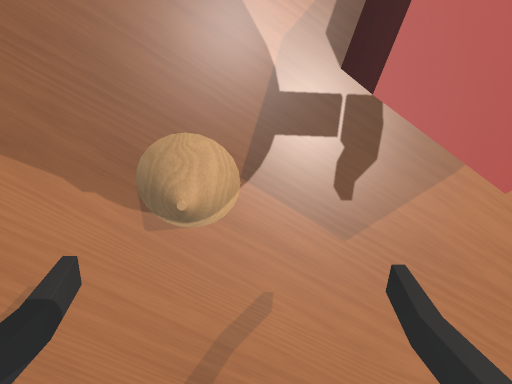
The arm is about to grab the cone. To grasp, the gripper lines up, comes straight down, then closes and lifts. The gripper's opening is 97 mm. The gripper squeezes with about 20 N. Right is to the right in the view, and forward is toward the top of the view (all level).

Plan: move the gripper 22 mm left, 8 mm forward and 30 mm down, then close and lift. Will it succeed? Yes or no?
No

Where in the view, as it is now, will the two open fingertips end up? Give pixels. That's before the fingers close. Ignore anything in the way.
(44, 203) and (308, 211)

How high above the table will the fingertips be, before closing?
14 mm
